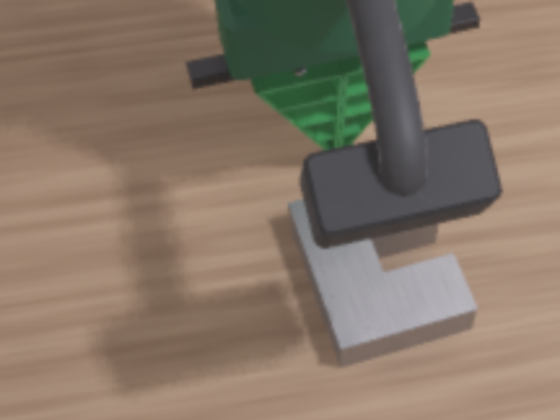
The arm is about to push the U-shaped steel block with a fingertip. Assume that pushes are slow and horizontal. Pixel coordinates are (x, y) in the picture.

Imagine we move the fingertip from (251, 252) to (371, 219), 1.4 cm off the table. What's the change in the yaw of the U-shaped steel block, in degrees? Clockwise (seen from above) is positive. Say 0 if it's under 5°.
33
